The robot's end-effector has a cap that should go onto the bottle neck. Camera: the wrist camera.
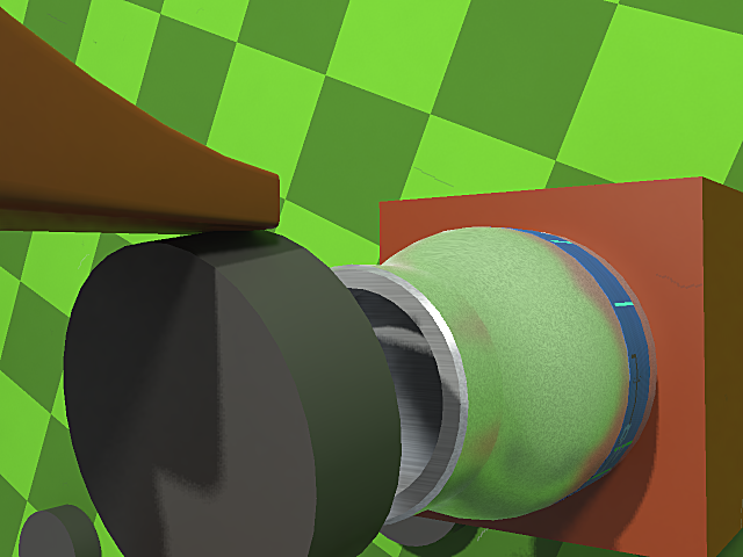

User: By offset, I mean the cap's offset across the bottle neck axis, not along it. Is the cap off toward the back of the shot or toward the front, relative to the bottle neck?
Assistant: Toward the front
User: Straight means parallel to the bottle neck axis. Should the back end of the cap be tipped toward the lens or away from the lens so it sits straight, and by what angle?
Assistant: Toward the lens, 7°
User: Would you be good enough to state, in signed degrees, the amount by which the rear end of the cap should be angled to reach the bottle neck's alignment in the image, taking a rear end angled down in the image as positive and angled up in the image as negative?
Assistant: -8°
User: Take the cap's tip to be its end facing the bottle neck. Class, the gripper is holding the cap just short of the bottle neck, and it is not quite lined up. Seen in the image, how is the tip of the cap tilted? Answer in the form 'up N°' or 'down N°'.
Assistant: up 8°
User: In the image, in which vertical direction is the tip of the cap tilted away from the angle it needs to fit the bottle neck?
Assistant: Up
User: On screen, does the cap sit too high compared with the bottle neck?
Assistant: Yes
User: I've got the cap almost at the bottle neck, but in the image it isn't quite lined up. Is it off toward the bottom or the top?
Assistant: top
